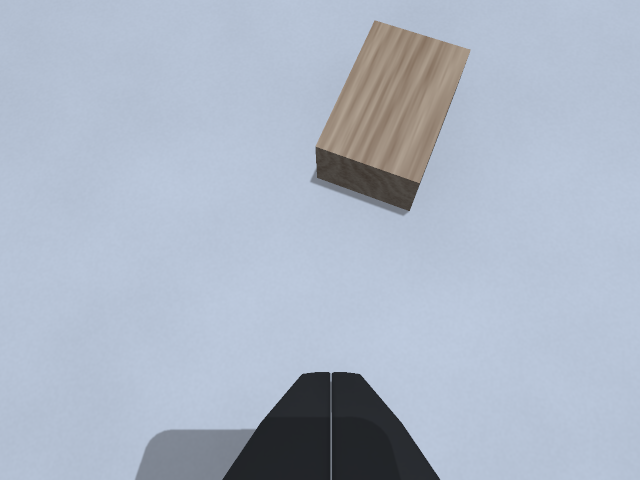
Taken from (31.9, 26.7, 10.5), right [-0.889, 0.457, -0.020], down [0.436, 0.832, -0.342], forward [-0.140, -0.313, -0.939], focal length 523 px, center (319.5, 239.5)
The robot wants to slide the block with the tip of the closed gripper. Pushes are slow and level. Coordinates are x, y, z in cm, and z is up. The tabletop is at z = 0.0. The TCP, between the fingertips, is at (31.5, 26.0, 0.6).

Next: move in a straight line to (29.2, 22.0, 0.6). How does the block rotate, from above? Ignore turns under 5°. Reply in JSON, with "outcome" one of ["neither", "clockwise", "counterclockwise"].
{"outcome": "clockwise"}

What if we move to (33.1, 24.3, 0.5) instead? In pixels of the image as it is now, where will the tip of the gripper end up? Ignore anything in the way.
(218, 343)

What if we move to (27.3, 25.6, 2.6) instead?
(555, 223)

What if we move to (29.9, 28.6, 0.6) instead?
(488, 479)

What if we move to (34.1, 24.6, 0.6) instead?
(170, 379)
